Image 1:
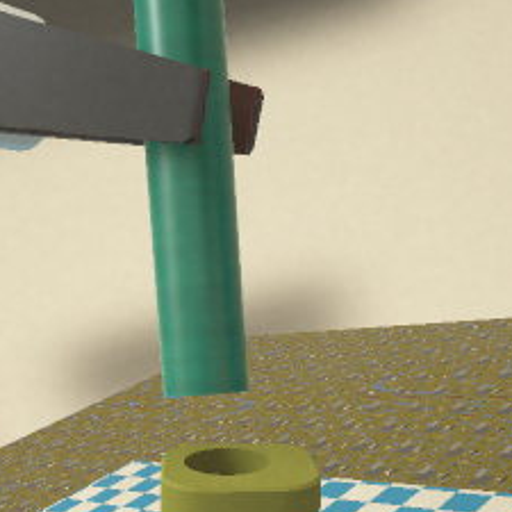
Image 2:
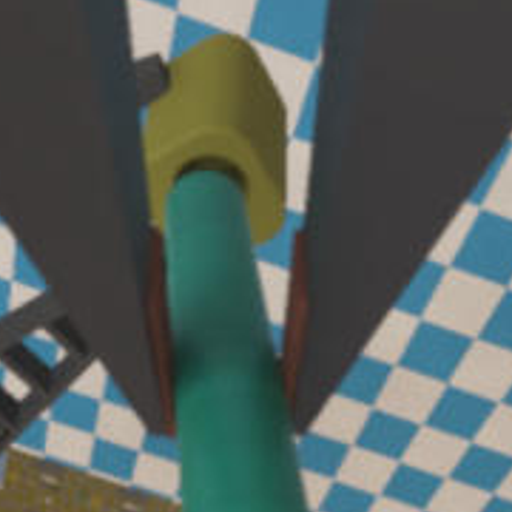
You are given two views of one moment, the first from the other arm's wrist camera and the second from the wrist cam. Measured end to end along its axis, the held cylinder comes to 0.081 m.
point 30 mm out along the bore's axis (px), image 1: (227, 289)
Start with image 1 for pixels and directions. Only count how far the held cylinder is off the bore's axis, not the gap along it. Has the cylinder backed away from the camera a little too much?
Yes
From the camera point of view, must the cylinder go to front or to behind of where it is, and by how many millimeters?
To front, 2 mm
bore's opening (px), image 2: (211, 192)
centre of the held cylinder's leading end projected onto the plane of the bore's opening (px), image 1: (206, 458)
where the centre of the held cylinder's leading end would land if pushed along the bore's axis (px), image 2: (209, 172)
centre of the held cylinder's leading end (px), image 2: (205, 211)
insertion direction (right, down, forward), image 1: [0.00, 0.95, 0.30]
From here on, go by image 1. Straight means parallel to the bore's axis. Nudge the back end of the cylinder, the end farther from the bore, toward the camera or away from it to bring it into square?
Toward the camera
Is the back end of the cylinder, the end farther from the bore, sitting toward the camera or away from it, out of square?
Away from it
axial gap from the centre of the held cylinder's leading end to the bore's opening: 12 mm
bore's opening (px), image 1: (227, 461)
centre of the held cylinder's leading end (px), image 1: (206, 393)
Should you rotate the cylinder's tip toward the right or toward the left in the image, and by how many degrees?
Toward the left, 4°
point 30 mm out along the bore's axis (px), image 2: (200, 297)
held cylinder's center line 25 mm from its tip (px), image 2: (215, 286)
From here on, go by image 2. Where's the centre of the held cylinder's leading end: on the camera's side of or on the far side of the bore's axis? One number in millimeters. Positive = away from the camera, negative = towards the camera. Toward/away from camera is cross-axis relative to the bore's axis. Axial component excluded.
-4
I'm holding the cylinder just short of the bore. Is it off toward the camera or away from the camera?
It's off toward the camera.
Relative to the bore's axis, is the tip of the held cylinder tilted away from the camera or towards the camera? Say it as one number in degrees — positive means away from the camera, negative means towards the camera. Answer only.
10
